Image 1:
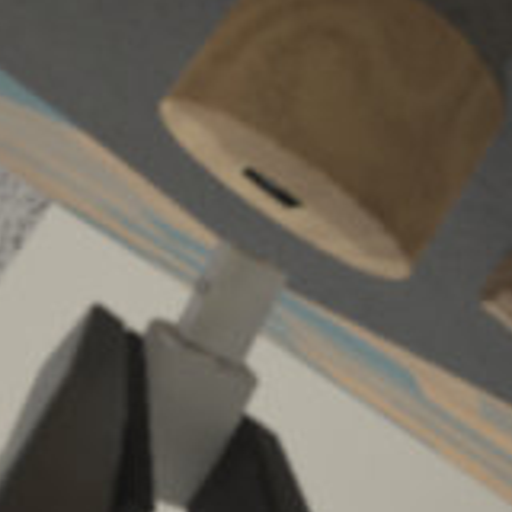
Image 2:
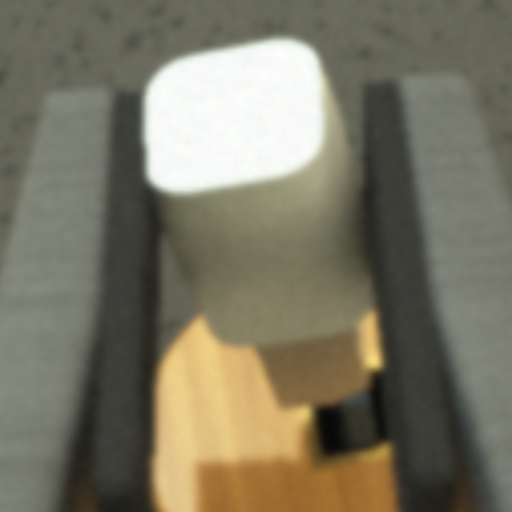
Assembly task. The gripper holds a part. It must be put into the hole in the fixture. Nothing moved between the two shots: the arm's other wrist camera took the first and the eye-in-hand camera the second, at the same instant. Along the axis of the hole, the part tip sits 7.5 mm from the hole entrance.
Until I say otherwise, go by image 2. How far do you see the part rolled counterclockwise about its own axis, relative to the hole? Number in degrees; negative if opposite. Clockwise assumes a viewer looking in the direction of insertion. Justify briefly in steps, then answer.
Across its leading end, its midline runs from (279, 372) to (368, 358)
Matched to the hole, that would run from (279, 376) to (367, 353)
So it's rolled about 7° clockwise
Final answer: -7

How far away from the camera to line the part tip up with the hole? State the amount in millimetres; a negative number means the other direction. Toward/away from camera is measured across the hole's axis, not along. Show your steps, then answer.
Image 2: leading end at (323, 365), hole at (358, 407)
Image 1: leading end at (252, 254), hole at (271, 188)
Let g be the gap along the axis, d the offset away from image 2's camera, and s the offset to the right in image 2
s ≈ -2.6 mm
In image 2 it looks 3.5 mm out along the axis: 0.48 g + 0.87 d + 0.02 s = 3.5
In image 1 it looks 7.5 mm out along the axis: 0.98 g + 0.2 d - 0.06 s = 7.5
Solving: g = 7.5 mm, d = -0.1 mm
Final answer: 0.1

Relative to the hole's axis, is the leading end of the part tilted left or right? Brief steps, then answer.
Leading end at (323, 365)
20 mm back along its center line: (265, 205)
If it were straight, that would be at (313, 222)
The difference has a component of 48.1 px left
At about 14.1 px/mm, that's 48.1 / 14.1 = 3.4 mm
Its tail end leans asin(3.4 / 20) = 10° that way, so its leading end points right
Final answer: Right

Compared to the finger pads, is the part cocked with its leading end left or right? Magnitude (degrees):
12 deg right

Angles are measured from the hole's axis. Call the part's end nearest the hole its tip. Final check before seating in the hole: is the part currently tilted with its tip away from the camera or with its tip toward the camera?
It is tilted with its tip 6° toward the camera.

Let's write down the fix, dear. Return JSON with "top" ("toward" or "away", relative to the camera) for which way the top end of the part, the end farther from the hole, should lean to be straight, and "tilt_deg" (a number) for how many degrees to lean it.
{"top": "toward", "tilt_deg": 6}

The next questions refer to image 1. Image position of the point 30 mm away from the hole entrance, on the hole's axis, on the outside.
(122, 403)

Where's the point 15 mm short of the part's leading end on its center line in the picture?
(193, 368)

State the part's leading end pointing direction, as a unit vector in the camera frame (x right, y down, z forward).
[0.44, -0.88, -0.20]

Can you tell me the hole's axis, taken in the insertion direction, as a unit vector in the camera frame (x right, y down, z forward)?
[0.57, -0.82, -0.06]

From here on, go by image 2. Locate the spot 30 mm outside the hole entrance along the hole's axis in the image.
(350, 198)

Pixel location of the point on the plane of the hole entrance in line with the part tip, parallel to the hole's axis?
(326, 410)

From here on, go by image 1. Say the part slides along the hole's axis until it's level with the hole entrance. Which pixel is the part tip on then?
(288, 201)
